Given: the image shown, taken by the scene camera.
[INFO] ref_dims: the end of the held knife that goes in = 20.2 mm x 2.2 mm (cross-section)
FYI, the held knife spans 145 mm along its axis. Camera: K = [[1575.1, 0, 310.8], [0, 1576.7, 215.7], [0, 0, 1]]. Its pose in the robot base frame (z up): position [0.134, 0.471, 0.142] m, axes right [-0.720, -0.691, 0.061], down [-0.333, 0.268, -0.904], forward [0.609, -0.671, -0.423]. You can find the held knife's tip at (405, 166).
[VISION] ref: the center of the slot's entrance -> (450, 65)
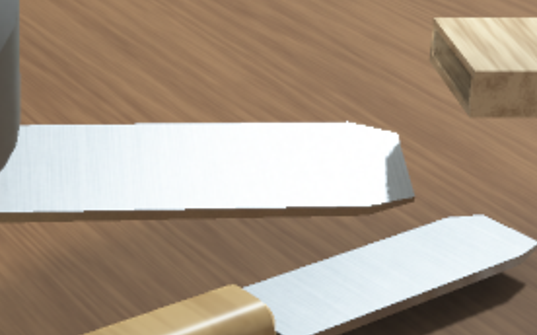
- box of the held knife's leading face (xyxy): [396, 133, 415, 201]
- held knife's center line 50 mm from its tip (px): (95, 171)
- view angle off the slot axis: 74°
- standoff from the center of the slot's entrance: 6 mm
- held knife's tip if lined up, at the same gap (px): (413, 65)
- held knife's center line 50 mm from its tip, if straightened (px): (95, 171)
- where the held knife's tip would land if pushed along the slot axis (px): (441, 166)

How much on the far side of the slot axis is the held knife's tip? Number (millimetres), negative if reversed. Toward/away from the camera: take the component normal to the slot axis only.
+6

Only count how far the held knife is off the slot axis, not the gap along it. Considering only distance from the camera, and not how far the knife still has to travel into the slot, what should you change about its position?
Move it closer to the camera

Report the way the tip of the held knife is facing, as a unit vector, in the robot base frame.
[-0.59, -0.81, 0.00]

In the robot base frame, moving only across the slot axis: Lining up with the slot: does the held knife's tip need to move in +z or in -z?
+z

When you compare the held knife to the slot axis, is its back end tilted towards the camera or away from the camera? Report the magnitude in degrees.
0°

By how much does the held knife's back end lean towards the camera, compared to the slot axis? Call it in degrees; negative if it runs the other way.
0

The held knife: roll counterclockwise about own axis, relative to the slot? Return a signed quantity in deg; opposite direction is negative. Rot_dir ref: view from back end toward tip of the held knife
-18

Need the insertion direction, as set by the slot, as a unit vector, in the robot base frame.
[-0.59, -0.81, 0.00]
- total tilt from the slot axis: 0°
